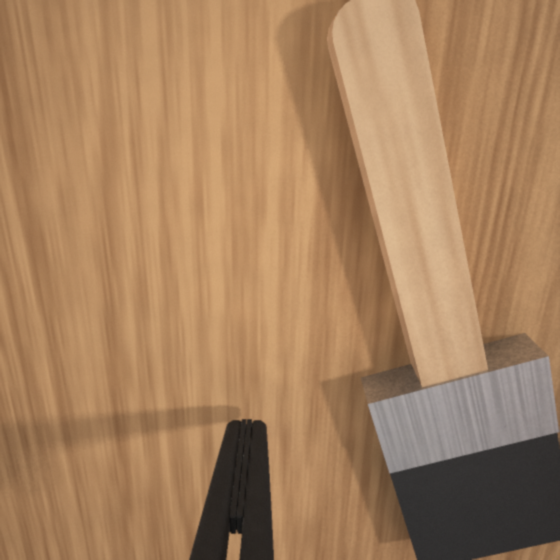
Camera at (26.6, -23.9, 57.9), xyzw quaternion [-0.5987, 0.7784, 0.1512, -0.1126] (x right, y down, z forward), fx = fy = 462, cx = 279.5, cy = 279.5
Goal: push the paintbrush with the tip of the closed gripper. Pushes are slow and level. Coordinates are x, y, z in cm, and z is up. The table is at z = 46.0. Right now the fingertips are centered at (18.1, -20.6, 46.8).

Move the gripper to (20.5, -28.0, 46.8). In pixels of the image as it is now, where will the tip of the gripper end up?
(495, 294)

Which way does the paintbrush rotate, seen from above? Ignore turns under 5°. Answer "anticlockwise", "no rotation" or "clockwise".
clockwise

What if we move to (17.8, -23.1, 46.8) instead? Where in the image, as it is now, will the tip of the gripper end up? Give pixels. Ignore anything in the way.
(332, 417)

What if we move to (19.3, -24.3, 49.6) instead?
(384, 433)

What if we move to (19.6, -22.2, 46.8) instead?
(286, 372)
